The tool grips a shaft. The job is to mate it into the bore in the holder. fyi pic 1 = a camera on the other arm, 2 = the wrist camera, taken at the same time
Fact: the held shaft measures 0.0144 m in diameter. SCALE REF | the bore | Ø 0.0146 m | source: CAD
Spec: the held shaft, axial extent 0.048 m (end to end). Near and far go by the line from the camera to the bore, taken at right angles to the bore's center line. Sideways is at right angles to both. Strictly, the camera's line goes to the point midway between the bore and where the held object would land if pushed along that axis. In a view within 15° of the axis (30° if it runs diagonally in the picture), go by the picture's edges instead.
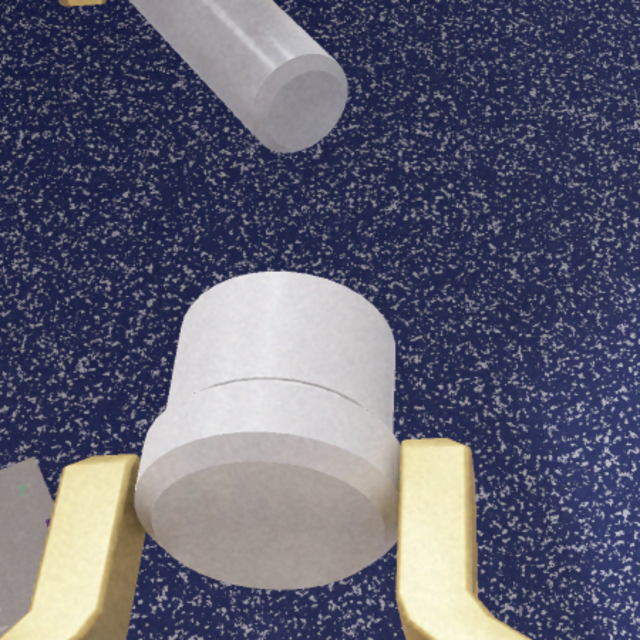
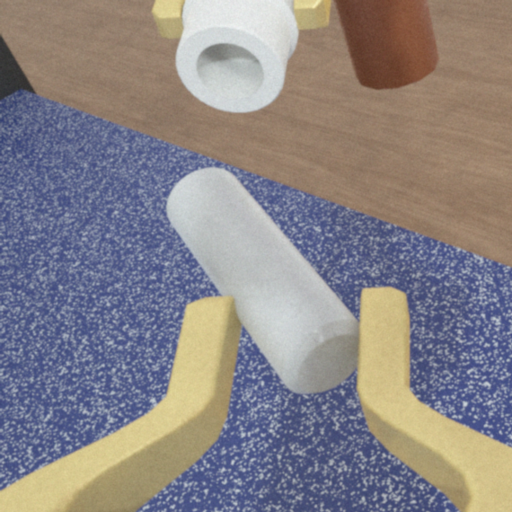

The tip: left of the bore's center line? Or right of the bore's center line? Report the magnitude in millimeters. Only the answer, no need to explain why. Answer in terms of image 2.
0.3 mm right

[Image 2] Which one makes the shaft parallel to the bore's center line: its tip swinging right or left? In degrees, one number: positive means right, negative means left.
29

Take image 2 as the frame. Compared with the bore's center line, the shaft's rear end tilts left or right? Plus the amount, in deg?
29 degrees right

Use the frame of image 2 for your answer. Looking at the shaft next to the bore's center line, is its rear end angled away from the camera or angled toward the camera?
Toward

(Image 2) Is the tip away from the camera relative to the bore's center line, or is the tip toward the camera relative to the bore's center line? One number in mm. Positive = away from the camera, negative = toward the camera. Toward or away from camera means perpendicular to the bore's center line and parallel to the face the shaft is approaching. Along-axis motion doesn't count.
-1.3

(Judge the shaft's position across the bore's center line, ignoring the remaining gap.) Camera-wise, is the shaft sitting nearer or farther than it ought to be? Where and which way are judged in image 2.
nearer
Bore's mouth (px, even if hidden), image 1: (289, 345)
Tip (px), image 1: (306, 110)
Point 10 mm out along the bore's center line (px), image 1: (296, 280)
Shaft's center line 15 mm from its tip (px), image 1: (250, 53)
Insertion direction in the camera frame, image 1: [0.02, 0.78, -0.62]
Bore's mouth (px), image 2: (230, 71)
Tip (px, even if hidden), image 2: (201, 197)
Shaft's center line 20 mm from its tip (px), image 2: (248, 258)
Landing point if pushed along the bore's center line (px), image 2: (232, 67)
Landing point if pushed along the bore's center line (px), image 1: (280, 339)

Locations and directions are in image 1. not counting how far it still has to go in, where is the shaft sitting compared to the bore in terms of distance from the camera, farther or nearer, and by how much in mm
nearer, 0.8 mm

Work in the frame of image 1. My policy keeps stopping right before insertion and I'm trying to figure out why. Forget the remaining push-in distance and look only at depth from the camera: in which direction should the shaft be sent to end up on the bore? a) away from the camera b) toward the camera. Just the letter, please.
a

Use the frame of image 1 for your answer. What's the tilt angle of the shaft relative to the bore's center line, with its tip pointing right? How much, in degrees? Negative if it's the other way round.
34
